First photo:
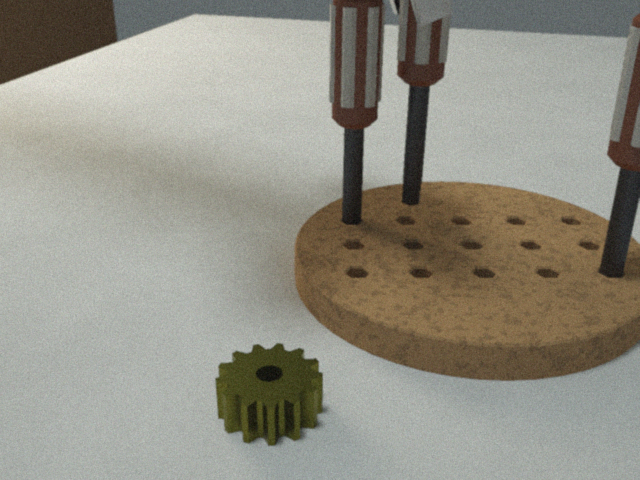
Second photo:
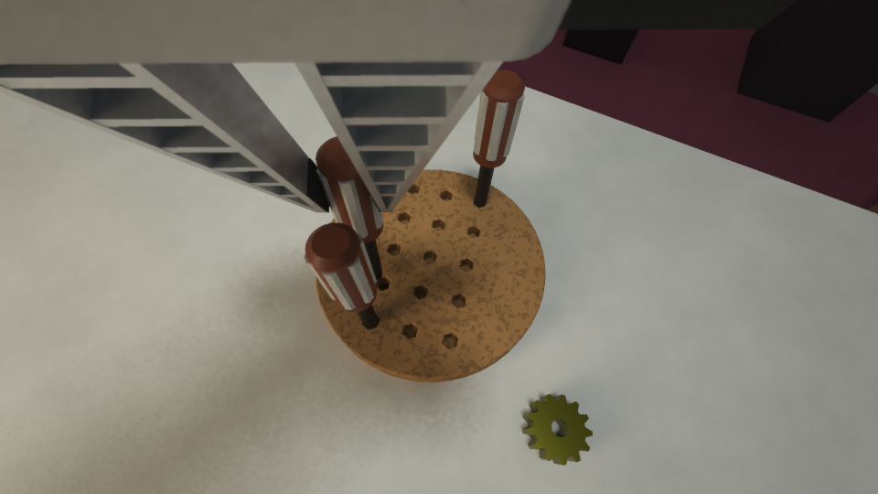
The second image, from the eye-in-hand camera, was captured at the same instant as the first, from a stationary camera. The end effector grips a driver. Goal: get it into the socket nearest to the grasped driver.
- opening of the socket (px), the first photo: (406, 220)
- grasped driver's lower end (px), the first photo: (410, 202)
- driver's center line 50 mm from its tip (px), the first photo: (419, 93)
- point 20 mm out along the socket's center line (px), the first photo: (409, 178)
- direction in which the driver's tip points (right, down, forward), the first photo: [-0.01, 0.89, 0.47]
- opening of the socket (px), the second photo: (383, 283)
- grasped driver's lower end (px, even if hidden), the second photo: (375, 274)
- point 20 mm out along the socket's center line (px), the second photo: (379, 269)
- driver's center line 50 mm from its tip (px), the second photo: (364, 233)
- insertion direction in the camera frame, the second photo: [0.00, 0.47, 0.88]
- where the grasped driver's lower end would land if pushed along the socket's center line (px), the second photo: (377, 278)
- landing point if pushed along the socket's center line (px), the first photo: (409, 216)

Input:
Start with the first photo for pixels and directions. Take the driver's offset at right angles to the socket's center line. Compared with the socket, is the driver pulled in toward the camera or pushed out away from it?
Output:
Pushed out

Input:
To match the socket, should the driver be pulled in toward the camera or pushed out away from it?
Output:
Pulled in

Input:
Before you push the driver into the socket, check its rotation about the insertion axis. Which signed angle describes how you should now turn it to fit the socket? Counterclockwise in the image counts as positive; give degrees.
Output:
-14°

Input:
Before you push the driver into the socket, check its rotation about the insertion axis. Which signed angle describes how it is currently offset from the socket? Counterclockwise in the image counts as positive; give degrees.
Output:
+14°

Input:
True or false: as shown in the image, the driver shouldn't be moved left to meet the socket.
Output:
False

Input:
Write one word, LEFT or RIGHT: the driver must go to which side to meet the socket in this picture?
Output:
LEFT

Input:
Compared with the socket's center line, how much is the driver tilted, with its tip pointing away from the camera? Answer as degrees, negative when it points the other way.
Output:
1

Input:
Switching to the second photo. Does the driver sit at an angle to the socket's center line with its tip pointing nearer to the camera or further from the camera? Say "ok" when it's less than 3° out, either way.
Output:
ok
